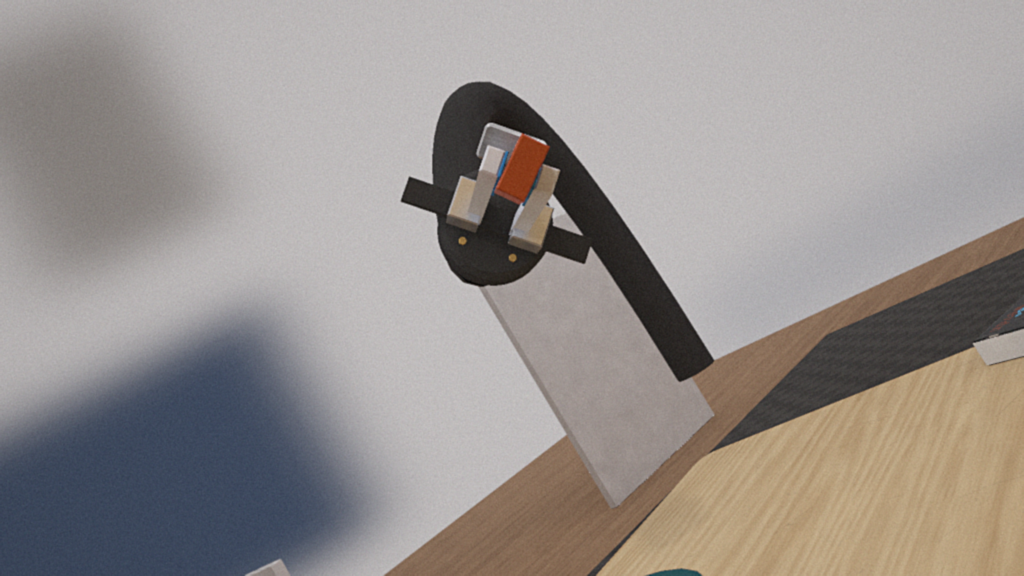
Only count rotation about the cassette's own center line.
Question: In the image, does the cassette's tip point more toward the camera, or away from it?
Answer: toward

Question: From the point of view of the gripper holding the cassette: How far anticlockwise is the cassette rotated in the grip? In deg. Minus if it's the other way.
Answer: 6.3
